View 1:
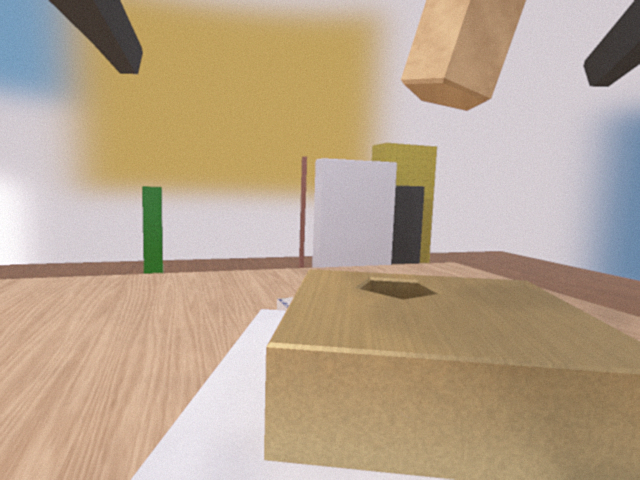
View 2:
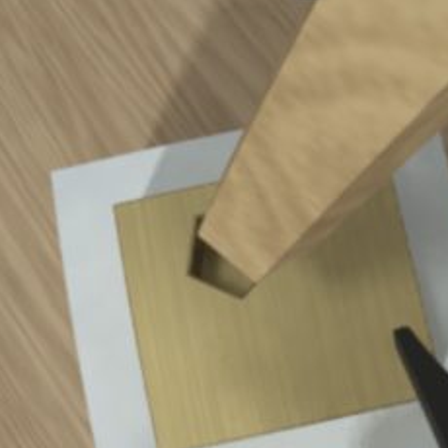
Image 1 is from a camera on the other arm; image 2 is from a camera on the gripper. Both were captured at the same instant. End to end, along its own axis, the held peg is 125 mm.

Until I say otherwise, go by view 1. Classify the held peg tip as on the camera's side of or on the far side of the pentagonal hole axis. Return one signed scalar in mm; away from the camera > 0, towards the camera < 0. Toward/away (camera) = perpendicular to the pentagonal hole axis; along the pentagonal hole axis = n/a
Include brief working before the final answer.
View 1: tip at [443, 96], pentagonal hole at [397, 286]
View 2: tip at [257, 222], pentagonal hole at [231, 249]
Let g be the gap along the axis, d the offset away from view 1's camera, and s the offset to the right in view 1
s ≈ 11.1 mm
In view 1 it looks 61.4 mm out along the axis: 0.97 g + 0.24 d - 0.01 s = 61.4
In view 2 it looks 3.6 mm out along the axis: 0.23 g + 0.92 d - 0.32 s = 3.6
Solving: g = 65.5 mm, d = -8.6 mm
Answer: -8.6
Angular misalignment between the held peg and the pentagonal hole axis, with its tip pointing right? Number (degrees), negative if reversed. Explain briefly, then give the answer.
Tip at [443, 96]
20 mm back along its center line: [464, 33]
If it were straight, that would be at [448, 30]
The difference has a component of 17.4 px right
At about 3.38 px/mm, that's 17.4 / 3.38 = 5.1 mm
Its tail end leans asin(5.1 / 20) = 15° that way, so its tip points left
Answer: -15
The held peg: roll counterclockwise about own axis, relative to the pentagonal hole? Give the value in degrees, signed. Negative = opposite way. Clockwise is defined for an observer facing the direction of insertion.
-14
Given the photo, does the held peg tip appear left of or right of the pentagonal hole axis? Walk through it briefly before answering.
Tip at [443, 96], pentagonal hole at [397, 286]
Gap along the axis ≈ 65.4 mm
Pushed straight in, it lands at [429, 295]
Its miss has a component of 32.6 px right
Scale that way ≈ 2.92 px/mm
Offset = 32.6 / 2.92 = 11.2 mm
Answer: right
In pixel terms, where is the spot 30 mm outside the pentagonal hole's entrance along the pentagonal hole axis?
[402, 205]
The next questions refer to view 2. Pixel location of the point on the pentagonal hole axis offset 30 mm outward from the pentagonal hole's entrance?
[223, 226]
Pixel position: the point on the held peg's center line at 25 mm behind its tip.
[283, 186]
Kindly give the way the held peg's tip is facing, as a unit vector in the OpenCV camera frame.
[-0.33, 0.21, 0.92]
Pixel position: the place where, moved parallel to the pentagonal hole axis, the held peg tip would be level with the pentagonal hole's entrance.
[267, 273]
